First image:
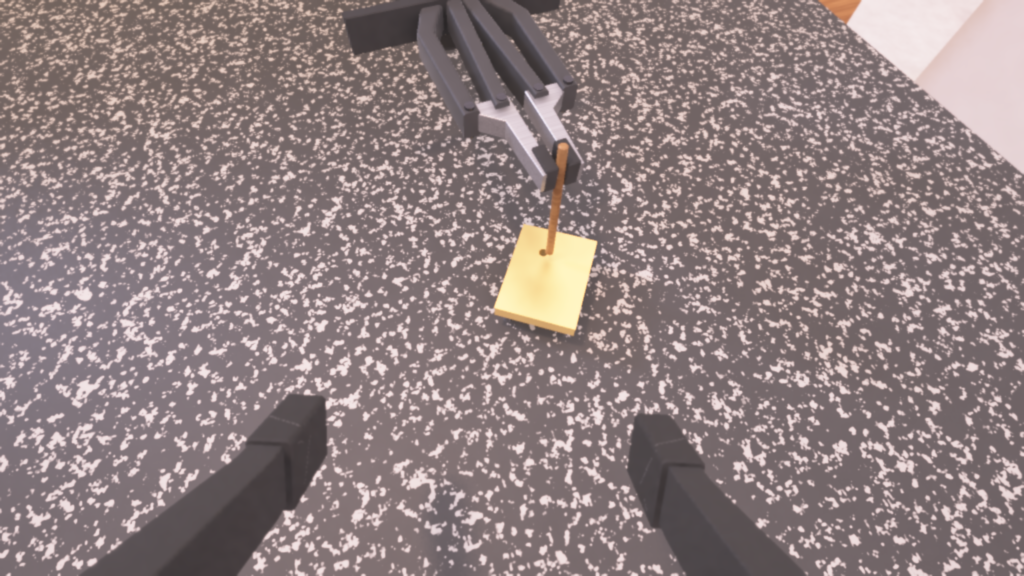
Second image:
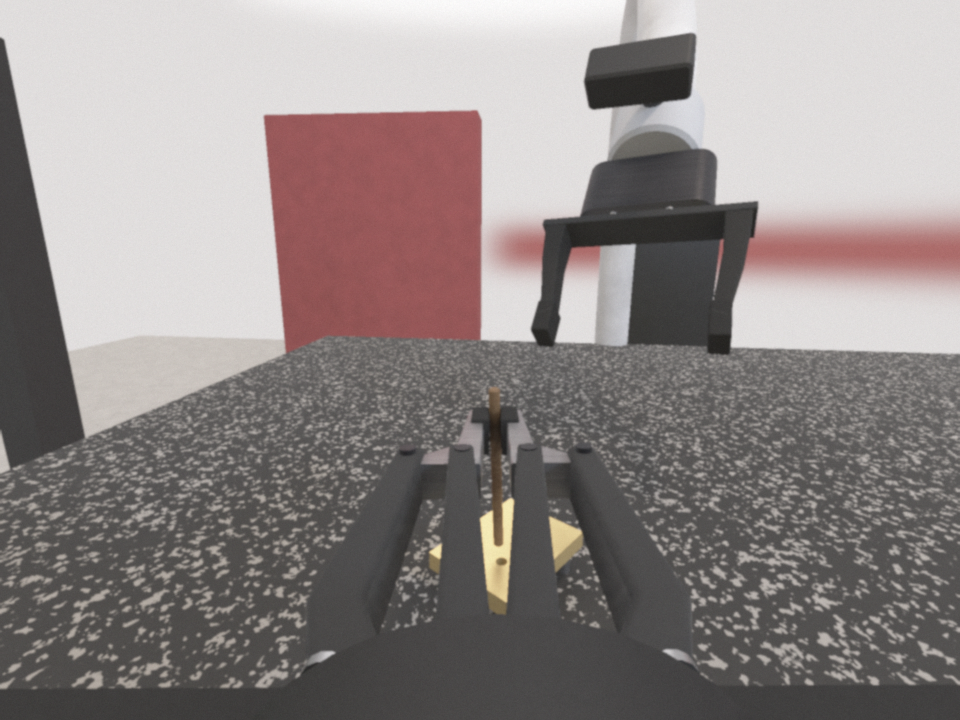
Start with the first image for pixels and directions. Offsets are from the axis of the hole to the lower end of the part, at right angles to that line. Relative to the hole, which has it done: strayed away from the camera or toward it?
toward

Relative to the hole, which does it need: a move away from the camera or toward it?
away

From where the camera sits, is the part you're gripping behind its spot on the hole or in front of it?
In front

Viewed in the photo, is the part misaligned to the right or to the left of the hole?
Right

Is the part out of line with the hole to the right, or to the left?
right

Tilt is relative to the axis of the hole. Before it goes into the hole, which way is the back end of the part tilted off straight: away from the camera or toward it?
The back end is tilted 5° away from the camera.

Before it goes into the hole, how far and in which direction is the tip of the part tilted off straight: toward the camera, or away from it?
5° toward the camera
